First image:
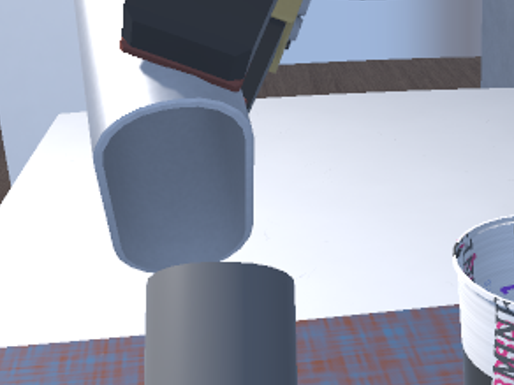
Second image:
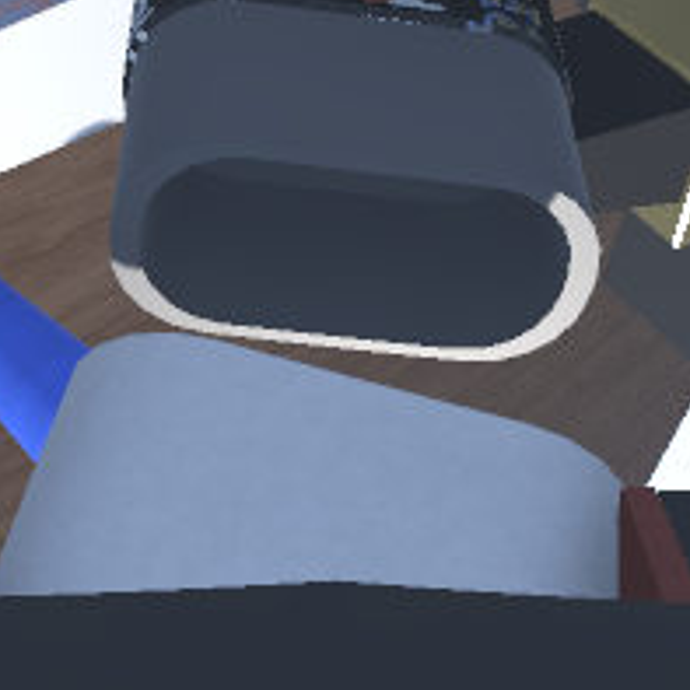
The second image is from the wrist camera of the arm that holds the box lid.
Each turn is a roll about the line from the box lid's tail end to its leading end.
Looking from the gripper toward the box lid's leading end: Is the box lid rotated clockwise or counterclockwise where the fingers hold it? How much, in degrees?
Clockwise, 7°
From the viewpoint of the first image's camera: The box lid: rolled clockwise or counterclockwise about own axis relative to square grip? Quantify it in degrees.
Counterclockwise, 7°
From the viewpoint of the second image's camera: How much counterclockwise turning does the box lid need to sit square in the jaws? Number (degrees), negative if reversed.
+7
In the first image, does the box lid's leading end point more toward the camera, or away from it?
Toward
